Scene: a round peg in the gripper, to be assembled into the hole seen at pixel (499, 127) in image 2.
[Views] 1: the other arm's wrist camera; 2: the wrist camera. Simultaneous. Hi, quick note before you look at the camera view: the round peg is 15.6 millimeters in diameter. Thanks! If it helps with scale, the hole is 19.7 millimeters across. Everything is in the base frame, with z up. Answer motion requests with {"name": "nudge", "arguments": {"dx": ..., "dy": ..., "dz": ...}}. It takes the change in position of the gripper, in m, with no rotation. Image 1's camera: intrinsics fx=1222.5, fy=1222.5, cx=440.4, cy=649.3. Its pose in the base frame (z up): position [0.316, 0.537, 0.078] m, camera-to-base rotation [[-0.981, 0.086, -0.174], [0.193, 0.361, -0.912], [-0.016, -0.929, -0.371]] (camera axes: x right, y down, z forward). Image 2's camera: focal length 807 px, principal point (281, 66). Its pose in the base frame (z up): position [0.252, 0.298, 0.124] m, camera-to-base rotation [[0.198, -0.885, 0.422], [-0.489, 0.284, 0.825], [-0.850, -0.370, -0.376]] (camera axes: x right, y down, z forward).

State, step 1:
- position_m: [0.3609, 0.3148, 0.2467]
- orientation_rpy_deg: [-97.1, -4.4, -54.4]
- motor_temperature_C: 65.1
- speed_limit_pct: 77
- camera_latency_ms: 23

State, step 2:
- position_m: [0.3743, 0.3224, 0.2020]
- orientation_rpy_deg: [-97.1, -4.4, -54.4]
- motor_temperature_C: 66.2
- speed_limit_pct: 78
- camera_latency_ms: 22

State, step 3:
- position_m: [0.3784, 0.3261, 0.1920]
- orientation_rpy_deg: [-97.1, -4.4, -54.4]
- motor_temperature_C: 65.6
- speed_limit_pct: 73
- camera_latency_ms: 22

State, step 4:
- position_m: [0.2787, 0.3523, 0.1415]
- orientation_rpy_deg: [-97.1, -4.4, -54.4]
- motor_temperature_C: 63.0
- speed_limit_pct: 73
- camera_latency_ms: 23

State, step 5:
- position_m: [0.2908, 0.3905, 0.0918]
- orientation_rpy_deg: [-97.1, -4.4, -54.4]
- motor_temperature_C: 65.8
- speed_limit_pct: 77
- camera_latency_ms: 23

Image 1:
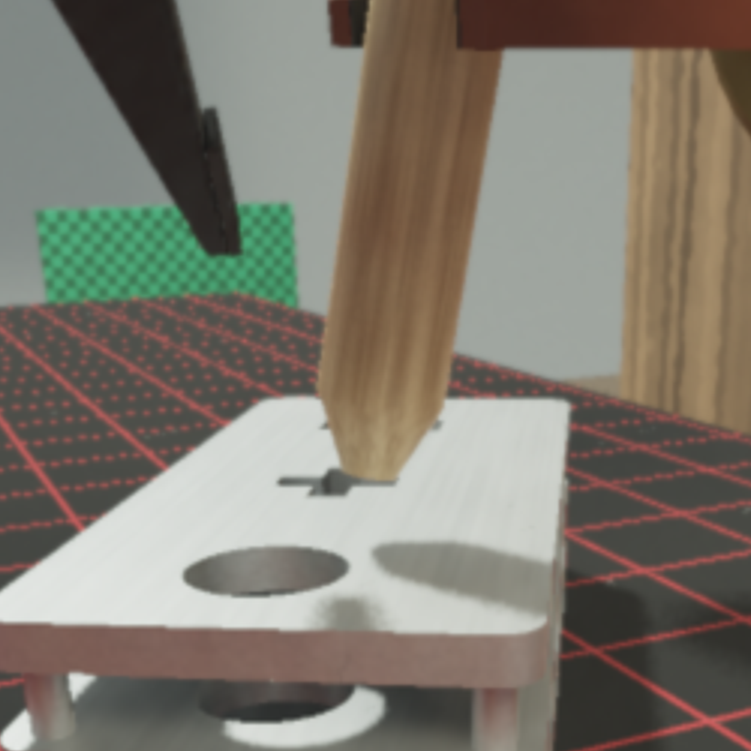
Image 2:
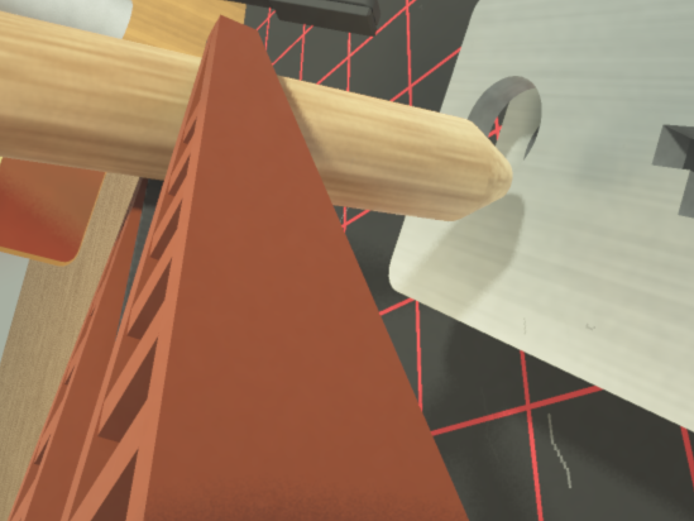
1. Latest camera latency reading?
23 ms
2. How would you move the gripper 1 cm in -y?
{"name": "nudge", "arguments": {"dx": 0.0000, "dy": -0.0100, "dz": 0.0000}}
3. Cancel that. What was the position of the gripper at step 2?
[0.3743, 0.3224, 0.2020]
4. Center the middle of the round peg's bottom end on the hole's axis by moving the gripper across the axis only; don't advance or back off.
{"name": "nudge", "arguments": {"dx": 0.0137, "dy": 0.0095, "dz": 0.0000}}
